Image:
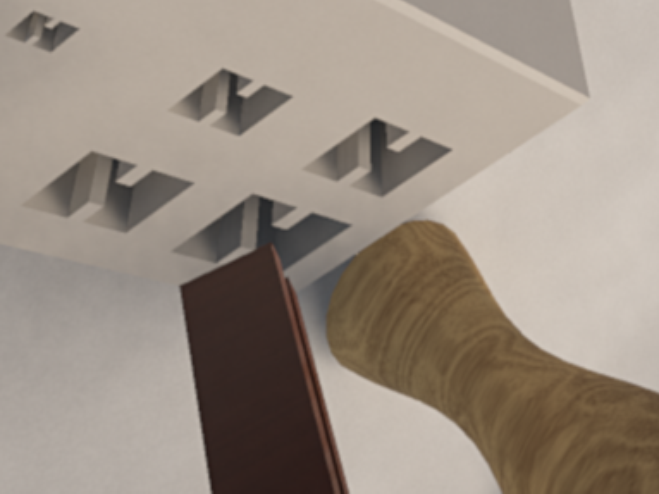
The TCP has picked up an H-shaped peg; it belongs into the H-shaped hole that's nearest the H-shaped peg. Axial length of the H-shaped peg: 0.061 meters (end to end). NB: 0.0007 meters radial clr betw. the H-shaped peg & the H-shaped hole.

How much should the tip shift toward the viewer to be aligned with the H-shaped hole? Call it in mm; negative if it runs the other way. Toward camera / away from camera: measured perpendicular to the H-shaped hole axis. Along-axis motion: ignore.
-4.6
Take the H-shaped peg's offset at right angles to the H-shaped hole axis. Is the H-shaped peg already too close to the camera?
Yes
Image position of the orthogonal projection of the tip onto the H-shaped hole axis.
(210, 310)
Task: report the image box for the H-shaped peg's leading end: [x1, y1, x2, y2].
[179, 246, 296, 332]
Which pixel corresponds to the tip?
(240, 290)
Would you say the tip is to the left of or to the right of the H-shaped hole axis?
Right
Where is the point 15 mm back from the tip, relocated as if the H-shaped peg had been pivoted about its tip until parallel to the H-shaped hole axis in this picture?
(229, 422)
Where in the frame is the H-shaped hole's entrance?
(231, 103)
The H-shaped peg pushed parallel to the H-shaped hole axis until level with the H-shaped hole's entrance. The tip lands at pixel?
(256, 83)
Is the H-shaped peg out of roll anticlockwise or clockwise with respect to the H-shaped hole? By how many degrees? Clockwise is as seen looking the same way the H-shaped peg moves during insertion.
35.2 degrees clockwise
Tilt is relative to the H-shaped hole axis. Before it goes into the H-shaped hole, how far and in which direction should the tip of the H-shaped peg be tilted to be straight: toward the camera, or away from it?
16.6° toward the camera
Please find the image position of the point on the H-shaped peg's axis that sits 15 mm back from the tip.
(262, 393)
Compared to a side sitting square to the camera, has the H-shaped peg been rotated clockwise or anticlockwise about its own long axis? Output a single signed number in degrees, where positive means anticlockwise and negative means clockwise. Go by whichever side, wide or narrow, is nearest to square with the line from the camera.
9.8
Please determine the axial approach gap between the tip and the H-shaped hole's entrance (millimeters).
30.2
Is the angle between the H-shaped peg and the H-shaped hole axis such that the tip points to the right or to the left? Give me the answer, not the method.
Left
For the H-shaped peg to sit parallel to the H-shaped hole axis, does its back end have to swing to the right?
No
